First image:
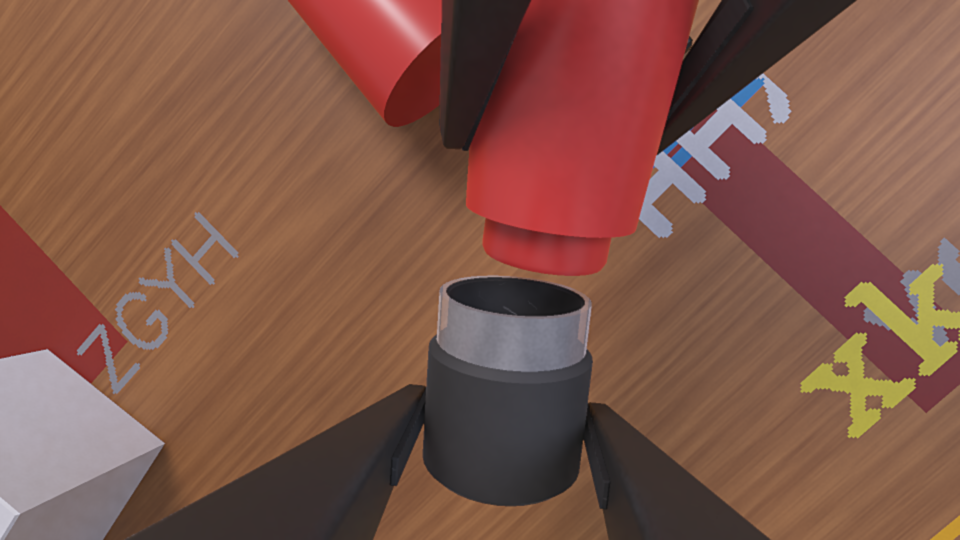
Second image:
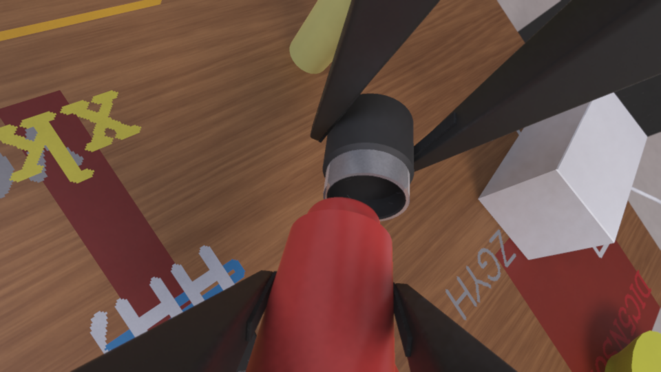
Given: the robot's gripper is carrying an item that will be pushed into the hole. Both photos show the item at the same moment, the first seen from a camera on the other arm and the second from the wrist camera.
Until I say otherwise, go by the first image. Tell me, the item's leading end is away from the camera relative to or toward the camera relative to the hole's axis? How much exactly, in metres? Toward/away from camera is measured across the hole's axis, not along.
away, 0.0062 m
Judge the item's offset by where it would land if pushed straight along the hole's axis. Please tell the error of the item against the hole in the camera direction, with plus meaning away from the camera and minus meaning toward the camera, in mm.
+6.2 mm
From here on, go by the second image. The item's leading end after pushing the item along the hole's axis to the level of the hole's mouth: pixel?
(345, 203)
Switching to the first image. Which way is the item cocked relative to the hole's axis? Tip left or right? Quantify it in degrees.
left, 3.6°
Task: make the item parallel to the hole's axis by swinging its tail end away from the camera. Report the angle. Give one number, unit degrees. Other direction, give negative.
+3.2
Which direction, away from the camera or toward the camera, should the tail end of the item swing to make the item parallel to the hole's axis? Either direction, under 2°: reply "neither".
away
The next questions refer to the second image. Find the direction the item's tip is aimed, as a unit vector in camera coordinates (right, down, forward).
[0.13, -0.75, 0.64]
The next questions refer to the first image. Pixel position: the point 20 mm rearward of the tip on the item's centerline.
(559, 156)
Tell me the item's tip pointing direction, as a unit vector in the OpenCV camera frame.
[-0.13, 0.95, 0.29]
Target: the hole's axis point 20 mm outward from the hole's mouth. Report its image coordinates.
(524, 191)
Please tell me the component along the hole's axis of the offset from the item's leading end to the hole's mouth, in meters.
0.0067 m
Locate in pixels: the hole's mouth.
(515, 294)
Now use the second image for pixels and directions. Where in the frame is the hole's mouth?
(366, 199)
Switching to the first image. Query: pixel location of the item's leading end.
(543, 256)
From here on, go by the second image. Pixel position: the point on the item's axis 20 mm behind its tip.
(336, 271)
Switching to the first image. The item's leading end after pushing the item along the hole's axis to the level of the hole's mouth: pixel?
(539, 288)
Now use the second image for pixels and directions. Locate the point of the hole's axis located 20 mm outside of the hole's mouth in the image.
(362, 252)
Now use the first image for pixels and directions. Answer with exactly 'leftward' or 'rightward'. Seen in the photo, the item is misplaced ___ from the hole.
rightward
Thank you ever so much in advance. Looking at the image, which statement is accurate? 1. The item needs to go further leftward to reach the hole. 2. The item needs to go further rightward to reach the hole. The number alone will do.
1
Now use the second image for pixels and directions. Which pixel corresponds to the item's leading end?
(343, 219)
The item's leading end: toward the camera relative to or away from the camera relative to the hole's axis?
away
